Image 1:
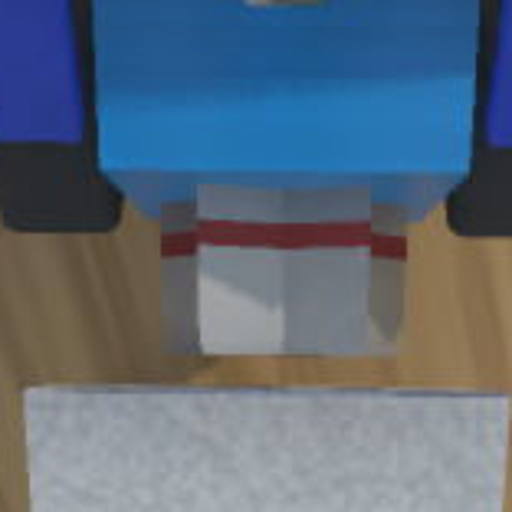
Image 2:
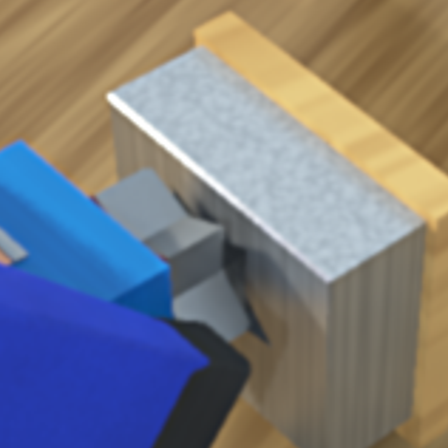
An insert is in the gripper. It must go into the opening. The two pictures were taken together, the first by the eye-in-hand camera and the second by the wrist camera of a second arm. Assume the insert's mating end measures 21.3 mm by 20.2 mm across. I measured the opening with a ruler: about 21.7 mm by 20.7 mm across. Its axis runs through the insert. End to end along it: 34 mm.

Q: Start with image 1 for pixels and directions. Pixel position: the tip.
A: (282, 355)
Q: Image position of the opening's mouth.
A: (285, 387)
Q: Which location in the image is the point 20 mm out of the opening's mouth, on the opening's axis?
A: (288, 139)
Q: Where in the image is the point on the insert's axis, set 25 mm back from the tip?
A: (286, 14)
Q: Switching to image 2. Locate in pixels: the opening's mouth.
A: (211, 273)
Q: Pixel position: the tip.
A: (192, 254)
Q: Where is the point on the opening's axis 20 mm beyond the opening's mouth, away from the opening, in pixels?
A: (70, 358)
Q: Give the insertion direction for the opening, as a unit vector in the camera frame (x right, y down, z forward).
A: [0.74, -0.49, 0.47]
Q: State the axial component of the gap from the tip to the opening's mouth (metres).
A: 0.0027 m
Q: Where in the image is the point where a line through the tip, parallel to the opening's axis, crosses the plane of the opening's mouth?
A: (210, 243)
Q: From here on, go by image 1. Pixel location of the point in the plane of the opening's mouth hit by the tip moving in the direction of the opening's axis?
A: (282, 388)
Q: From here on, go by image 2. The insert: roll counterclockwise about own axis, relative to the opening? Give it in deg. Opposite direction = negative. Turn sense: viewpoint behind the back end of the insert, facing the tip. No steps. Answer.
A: 2
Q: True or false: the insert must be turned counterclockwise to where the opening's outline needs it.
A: False
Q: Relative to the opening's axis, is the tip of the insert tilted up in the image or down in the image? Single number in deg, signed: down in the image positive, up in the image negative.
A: 0
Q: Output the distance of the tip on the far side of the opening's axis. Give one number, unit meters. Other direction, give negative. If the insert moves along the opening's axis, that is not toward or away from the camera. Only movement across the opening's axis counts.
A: -0.0041
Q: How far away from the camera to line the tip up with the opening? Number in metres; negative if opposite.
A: 0.0041
